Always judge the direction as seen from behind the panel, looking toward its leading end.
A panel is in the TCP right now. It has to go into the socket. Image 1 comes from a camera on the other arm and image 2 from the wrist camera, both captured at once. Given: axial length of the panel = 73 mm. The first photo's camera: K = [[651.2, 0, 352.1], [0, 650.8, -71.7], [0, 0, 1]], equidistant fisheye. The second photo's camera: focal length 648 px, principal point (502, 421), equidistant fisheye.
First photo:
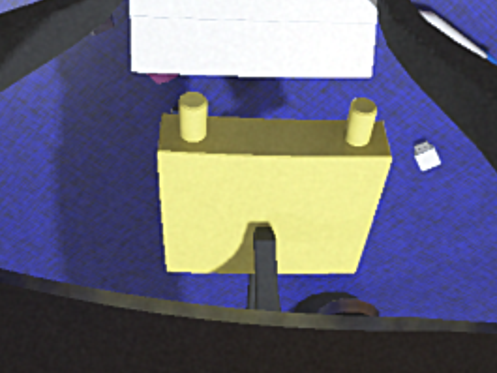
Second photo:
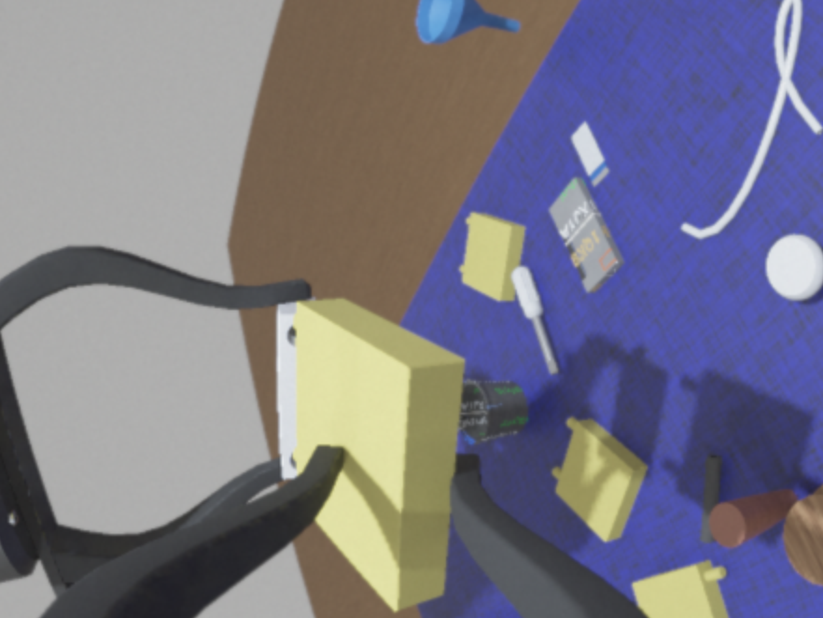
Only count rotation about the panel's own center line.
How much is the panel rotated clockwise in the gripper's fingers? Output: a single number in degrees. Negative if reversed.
2

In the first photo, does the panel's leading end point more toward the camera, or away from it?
Toward

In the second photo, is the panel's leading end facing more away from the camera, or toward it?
Away
